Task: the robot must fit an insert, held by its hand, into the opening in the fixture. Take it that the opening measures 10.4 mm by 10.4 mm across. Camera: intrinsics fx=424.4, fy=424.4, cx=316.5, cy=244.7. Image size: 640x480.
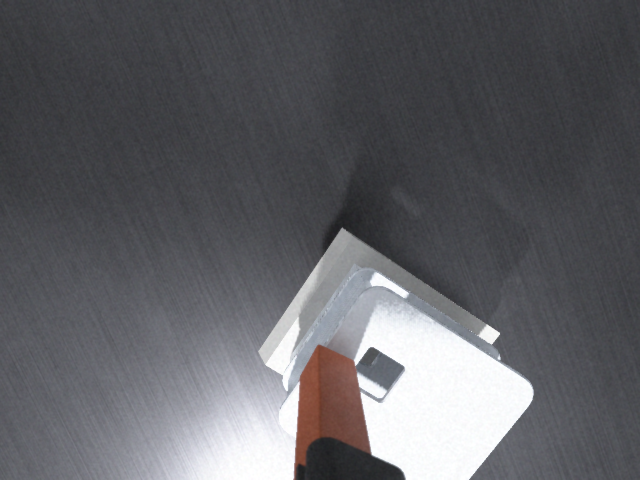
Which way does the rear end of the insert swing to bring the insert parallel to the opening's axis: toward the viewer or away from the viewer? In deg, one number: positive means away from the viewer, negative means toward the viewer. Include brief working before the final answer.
If it were straight, the insert would be seen about 27° from end-on
It's seen about 29° from end-on
Its rear end leans 29 - 27 = 2° away from the viewer, so its tip points toward the viewer
So: -2

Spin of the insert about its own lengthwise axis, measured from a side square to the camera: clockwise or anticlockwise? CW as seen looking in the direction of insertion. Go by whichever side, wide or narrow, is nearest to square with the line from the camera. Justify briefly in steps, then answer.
Across its tip, its midline runs from (308, 360) to (345, 377)
Square to the camera, that would run from (306, 370) to (348, 367)
So it's rolled about 30° clockwise
So: clockwise

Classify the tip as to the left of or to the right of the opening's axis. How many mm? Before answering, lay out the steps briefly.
Tip at (327, 369), opening at (376, 374)
Gap along the axis ≈ 0.3 mm
Pushed straight in, it lands at (327, 368)
Its miss has a component of 46.8 px to the left
Scale that way ≈ 4.33 px/mm
Offset = 46.8 / 4.33 = 10.8 mm
So: left, 10.8 mm

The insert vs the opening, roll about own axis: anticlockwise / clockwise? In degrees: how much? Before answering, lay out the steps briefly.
Across its tip, its midline runs from (308, 360) to (345, 377)
Matched to the opening, that would run from (309, 358) to (344, 379)
So it's rolled about 6° anticlockwise
So: anticlockwise, 6°

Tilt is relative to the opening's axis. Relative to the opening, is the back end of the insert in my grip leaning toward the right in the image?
No

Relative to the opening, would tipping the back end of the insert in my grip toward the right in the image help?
Yes

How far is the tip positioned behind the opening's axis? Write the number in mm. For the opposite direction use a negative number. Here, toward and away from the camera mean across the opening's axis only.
-4.3
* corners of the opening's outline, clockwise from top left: (370, 345), (407, 368), (381, 403), (345, 381)
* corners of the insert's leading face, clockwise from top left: (318, 342), (355, 360), (336, 394), (298, 377)
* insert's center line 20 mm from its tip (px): (330, 424)
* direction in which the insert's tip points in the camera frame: [-0.01, -0.23, 0.97]
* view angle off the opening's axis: 29°
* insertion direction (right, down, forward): [-0.03, -0.19, 0.98]
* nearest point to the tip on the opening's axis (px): (376, 375)
